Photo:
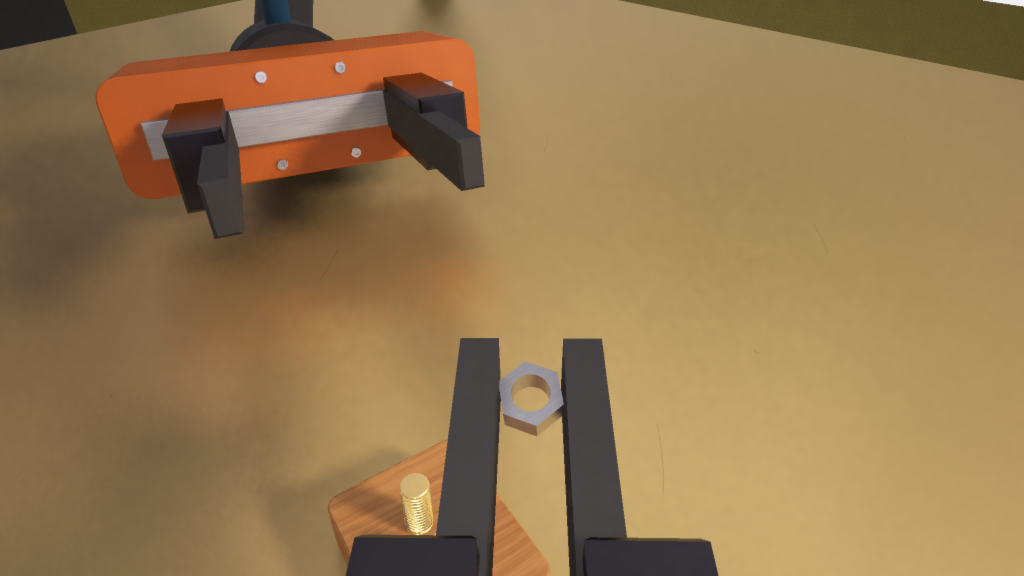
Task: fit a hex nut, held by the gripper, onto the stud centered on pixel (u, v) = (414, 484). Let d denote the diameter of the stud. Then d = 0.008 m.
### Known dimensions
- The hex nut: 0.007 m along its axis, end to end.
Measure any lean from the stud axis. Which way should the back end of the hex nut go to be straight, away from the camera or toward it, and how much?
Away from the camera, 19.1 degrees.
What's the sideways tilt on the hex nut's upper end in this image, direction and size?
Left, 5.4°
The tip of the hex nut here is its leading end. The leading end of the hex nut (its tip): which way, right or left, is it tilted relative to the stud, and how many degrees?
Right, 5.4°
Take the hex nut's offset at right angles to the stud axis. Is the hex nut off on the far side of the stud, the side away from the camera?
No
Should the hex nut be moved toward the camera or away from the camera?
away from the camera
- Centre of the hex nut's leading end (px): (531, 404)
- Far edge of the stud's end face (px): (414, 472)
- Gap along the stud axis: 37.3 mm
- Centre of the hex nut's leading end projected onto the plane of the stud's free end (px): (525, 501)
